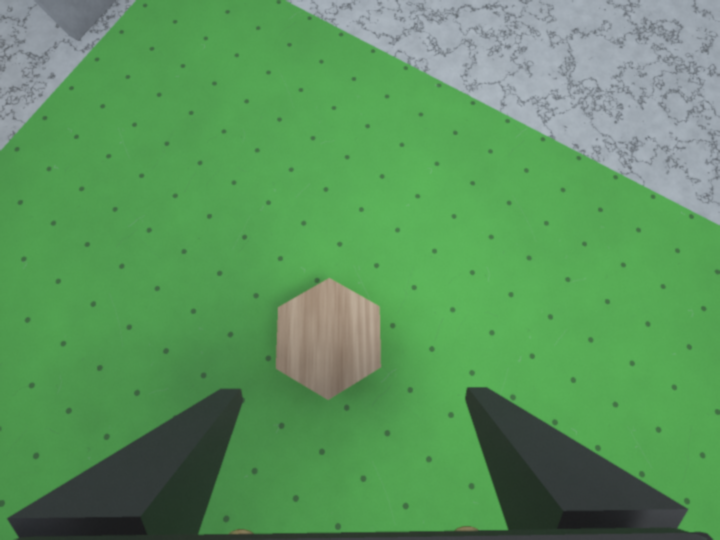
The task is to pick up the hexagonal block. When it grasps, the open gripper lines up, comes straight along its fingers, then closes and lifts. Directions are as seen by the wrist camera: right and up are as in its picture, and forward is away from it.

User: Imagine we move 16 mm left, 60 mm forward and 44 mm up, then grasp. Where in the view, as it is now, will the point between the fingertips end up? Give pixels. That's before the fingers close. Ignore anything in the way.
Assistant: (325, 262)

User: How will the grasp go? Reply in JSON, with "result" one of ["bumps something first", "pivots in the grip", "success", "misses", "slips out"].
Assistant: {"result": "misses"}

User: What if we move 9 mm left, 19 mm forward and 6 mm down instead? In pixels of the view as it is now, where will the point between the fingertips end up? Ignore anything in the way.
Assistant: (331, 388)
